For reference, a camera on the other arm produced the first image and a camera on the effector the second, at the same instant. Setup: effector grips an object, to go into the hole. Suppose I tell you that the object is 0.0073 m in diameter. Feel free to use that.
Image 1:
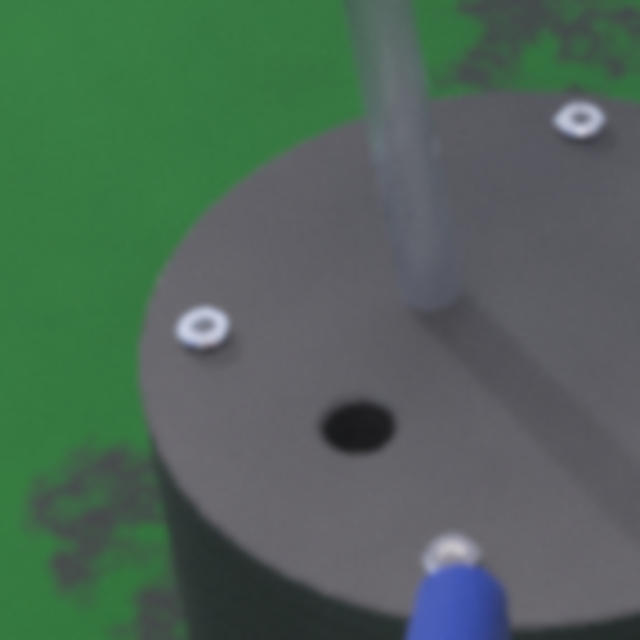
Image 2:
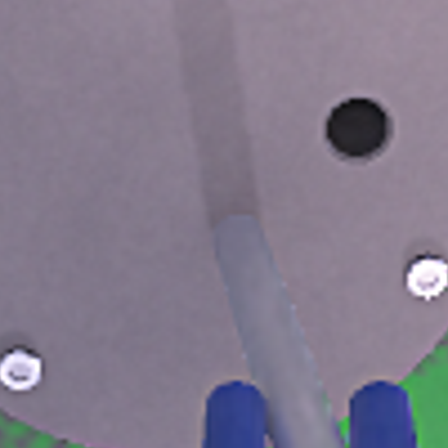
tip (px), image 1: (430, 288)
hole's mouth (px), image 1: (359, 423)
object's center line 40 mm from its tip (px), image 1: (383, 32)
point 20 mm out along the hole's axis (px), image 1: (346, 296)
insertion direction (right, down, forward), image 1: [-0.03, 0.72, 0.69]
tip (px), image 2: (238, 238)
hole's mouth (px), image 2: (357, 129)
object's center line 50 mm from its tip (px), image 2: (296, 412)
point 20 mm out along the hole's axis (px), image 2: (375, 180)
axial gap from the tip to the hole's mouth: 1.2 mm
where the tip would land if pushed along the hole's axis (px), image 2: (237, 235)
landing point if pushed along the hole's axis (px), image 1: (431, 296)

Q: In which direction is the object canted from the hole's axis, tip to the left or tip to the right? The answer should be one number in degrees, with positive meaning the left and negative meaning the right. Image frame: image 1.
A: -5

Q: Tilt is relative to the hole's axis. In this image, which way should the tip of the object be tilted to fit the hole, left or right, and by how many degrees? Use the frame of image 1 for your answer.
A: Left, 5 degrees

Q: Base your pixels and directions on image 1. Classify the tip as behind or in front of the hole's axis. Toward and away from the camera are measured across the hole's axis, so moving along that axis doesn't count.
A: behind

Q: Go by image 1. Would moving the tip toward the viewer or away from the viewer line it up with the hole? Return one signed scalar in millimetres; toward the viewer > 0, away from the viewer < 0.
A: 20.0

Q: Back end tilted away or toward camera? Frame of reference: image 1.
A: toward
